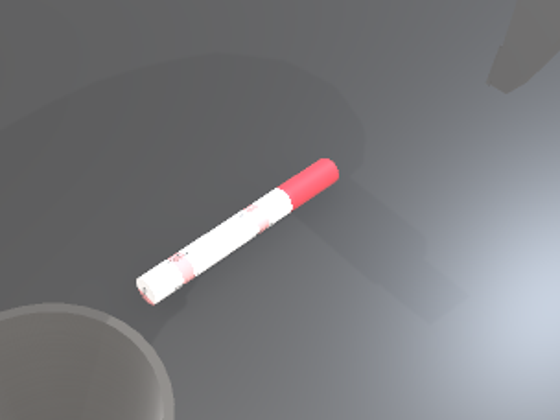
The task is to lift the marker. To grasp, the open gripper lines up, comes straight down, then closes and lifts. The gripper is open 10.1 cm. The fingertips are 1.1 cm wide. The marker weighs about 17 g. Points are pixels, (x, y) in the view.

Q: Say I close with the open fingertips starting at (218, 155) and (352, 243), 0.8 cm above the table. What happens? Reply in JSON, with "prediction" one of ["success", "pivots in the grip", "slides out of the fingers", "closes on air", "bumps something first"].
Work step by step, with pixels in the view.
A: Way in: clear.
The fingers overlap it by 0.8 cm from their tips.
Width at the pads: 1.5 cm
Once gripped, the pads press on it about 5° from head-on.
Weight: about 17 g
Center of mass: (244, 226), 3.1 cm horizontally from the middle of where it's gripped
The pads can hold that.
Answer: {"prediction": "success"}
